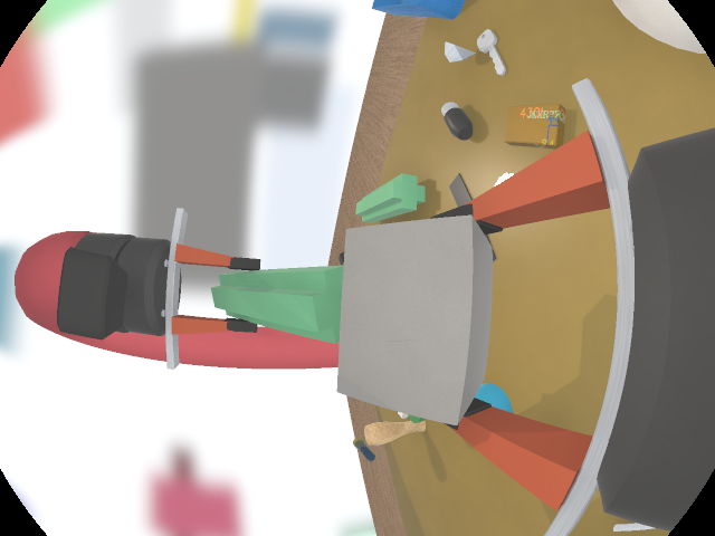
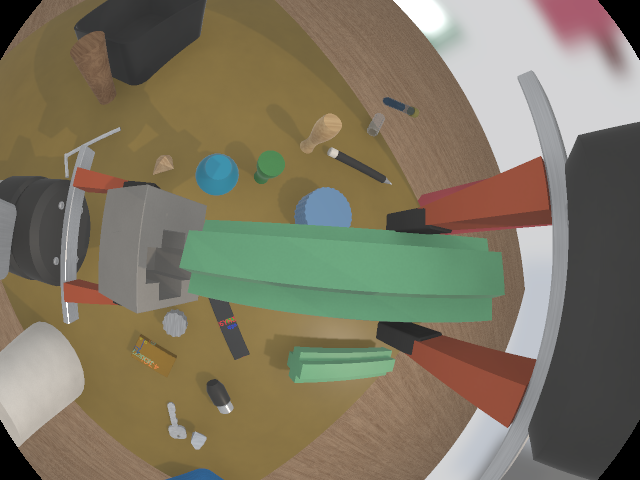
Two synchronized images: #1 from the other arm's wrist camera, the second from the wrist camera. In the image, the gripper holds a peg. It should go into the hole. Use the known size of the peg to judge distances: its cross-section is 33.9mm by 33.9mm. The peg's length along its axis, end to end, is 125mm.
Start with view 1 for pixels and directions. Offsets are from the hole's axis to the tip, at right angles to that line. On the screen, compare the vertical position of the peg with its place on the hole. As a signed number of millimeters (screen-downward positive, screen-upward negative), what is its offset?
+5.4 mm
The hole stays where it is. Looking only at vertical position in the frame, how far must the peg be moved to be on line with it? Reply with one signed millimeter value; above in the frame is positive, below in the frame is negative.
+5.4 mm
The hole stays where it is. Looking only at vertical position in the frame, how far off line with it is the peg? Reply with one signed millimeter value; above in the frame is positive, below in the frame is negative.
-5.4 mm
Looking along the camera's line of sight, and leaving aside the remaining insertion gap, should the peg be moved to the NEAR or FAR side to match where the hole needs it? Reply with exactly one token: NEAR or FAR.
NEAR
